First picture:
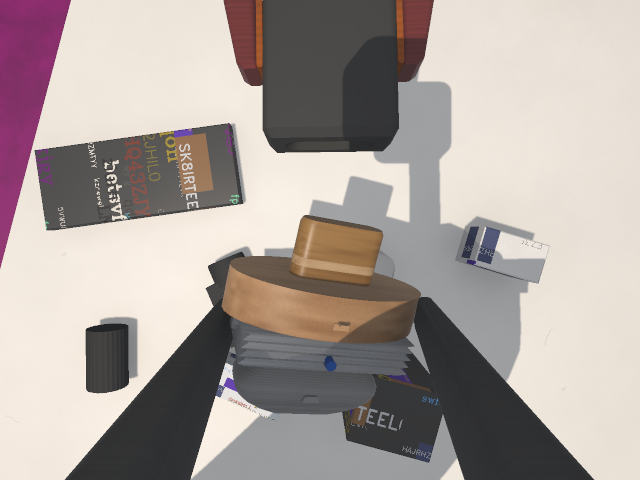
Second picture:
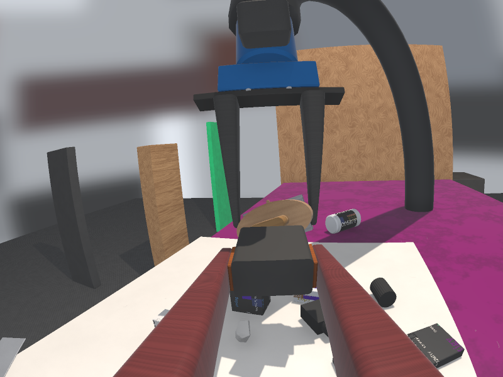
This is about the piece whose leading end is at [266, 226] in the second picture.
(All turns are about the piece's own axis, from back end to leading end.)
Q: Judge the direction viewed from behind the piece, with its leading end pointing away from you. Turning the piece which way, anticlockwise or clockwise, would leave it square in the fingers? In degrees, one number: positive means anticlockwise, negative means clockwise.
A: 16.8
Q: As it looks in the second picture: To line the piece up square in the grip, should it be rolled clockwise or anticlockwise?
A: Clockwise
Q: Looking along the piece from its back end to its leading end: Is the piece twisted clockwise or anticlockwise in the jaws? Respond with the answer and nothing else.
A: Clockwise
